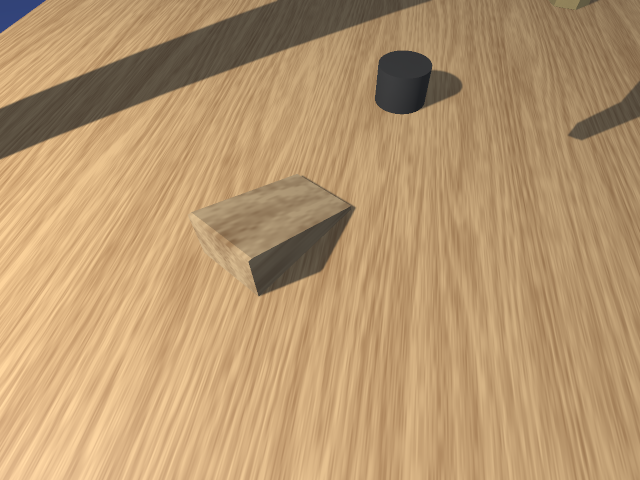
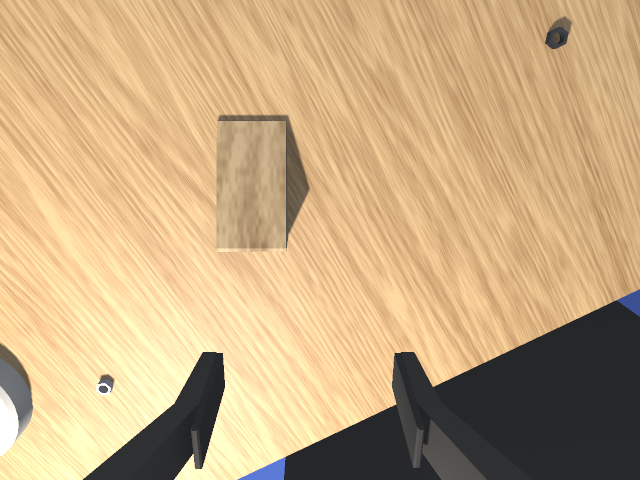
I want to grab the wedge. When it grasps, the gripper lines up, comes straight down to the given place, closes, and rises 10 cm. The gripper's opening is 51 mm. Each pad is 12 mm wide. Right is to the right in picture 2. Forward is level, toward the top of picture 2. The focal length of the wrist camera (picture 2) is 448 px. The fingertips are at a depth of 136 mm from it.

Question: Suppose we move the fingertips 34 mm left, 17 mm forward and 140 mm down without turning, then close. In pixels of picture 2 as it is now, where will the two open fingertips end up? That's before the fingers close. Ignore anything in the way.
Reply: (208, 200) and (295, 200)

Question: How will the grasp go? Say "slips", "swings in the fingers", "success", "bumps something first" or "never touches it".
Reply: success

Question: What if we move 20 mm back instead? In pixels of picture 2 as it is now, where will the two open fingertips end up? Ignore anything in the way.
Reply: (228, 422) and (389, 421)

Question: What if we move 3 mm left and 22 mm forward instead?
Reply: (208, 305) and (386, 305)

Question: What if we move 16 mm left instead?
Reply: (172, 370) and (341, 370)

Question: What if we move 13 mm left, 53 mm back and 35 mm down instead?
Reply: (218, 426) and (341, 426)

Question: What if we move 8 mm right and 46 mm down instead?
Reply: (264, 299) and (392, 300)

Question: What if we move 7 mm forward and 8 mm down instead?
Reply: (227, 334) and (389, 334)

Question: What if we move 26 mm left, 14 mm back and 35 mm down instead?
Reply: (175, 345) and (308, 345)

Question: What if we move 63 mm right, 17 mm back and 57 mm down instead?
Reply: (395, 321) and (511, 322)
